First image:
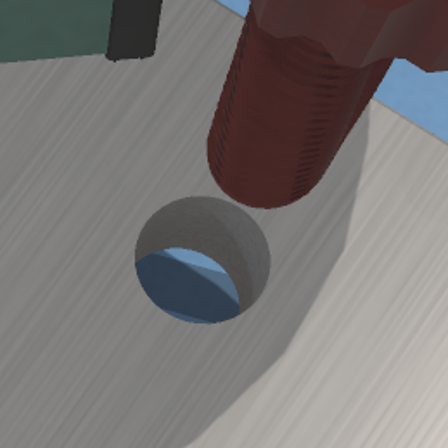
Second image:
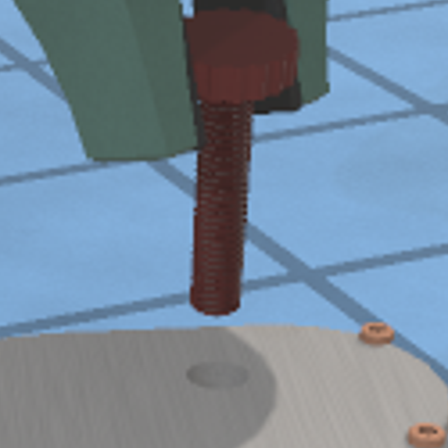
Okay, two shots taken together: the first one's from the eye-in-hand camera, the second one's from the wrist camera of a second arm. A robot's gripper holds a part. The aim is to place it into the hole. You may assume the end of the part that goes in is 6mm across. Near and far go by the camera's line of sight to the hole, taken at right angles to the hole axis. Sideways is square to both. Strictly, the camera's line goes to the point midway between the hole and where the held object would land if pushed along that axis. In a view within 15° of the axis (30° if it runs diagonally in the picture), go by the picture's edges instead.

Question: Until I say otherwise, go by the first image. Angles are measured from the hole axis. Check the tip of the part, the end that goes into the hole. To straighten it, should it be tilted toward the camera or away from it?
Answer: Toward the camera

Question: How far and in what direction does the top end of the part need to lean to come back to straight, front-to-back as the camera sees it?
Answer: 8° away from the camera

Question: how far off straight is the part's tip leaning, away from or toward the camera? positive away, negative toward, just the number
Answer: +8°

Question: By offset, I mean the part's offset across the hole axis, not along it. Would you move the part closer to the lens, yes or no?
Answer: Yes
